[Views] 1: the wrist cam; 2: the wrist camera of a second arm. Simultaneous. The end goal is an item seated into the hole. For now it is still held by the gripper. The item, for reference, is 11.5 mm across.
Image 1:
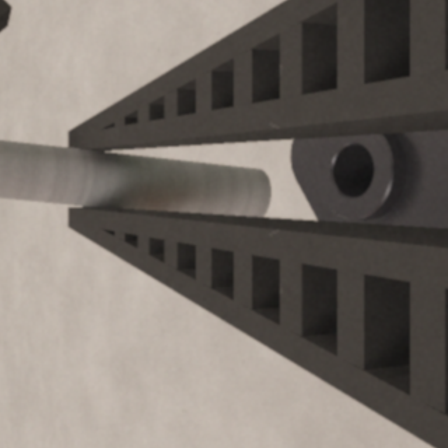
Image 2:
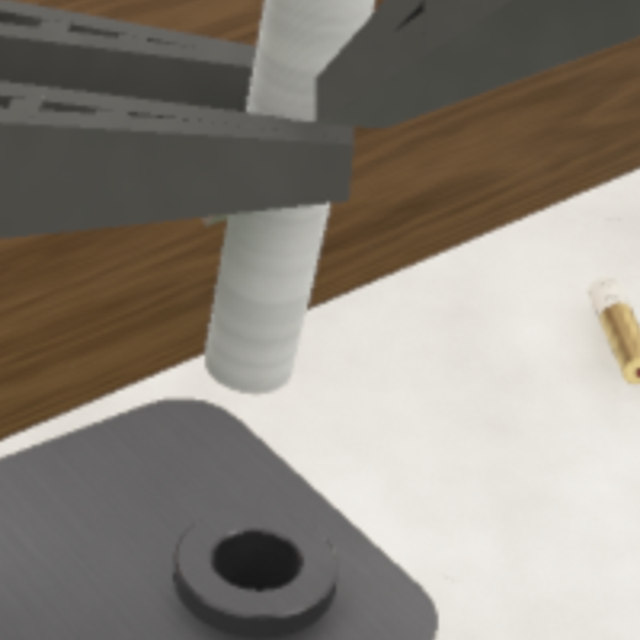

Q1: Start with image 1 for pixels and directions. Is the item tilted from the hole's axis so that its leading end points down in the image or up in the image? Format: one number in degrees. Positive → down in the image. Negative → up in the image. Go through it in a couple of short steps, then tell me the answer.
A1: Leading end at (255, 195)
50 mm back along its center line: (27, 171)
If it were straight, that would be at (33, 189)
The difference has a component of 17.6 px up in the image
At about 5.12 px/mm, that's 17.6 / 5.12 = 3.4 mm
Its rear end leans asin(3.4 / 50) = 4° that way, so its leading end points down in the image
Final answer: 4

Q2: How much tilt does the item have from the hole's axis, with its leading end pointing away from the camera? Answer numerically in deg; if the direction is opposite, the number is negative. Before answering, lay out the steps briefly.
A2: Leading end at (255, 195)
50 mm back along its center line: (27, 171)
If it were straight, that would be at (33, 189)
The difference has a component of 7.8 px away from the camera
At about 1.79 px/mm, that's 7.8 / 1.79 = 4.4 mm
Its rear end leans asin(4.4 / 50) = 5° that way, so its leading end points toward the camera
Final answer: -5

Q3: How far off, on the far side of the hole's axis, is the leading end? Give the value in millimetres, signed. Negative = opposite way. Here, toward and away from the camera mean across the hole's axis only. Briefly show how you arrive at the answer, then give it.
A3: Image 1: leading end at (255, 195), hole at (351, 170)
Image 2: leading end at (248, 364), hole at (256, 558)
Let g be the gap along the axis, d the offset away from image 1's camera, and s the offset downward in image 1
s ≈ 6.1 mm
In image 1 it looks 17.8 mm out along the axis: 0.73 g + 0.69 d - 0.02 s = 17.8
In image 2 it looks -3.3 mm across the axis (right is positive): 1.0 d + 0.01 s = -3.3
Solving: g = 27.7 mm, d = -3.4 mm
Final answer: -3.4
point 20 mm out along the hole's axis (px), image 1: (276, 167)
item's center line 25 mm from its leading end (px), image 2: (279, 204)
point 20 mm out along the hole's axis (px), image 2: (267, 444)
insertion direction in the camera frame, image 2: [-0.01, 0.76, 0.65]
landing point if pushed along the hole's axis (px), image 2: (235, 526)
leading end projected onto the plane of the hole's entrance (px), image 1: (362, 198)
